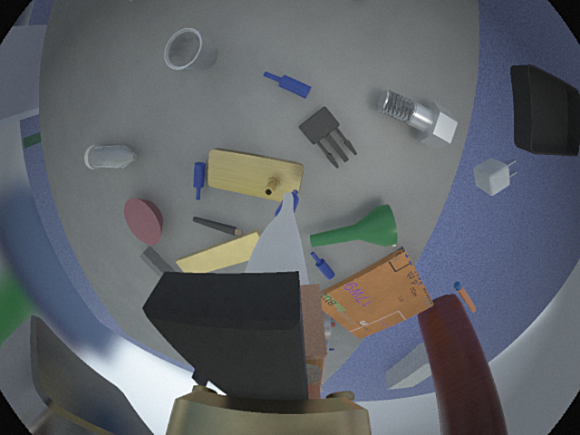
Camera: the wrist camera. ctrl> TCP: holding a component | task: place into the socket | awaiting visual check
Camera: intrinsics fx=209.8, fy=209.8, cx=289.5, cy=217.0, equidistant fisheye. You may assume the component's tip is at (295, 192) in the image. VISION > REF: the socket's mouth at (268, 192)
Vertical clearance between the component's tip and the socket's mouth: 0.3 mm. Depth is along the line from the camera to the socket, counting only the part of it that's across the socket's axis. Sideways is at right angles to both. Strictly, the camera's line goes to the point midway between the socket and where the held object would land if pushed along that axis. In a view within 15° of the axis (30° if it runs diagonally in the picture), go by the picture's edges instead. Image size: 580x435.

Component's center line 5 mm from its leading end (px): (294, 194)
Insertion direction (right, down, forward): [0.13, -0.47, 0.87]
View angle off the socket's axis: 25.3 deg
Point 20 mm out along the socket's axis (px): (262, 202)
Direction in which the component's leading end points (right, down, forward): [0.20, -0.47, 0.86]
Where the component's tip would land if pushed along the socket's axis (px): (295, 191)
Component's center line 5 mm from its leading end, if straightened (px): (294, 194)
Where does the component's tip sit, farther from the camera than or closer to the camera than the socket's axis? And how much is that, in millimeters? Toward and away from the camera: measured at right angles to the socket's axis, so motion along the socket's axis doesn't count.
Closer, 9.5 mm
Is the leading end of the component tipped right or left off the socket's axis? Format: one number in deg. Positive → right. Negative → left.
3.8
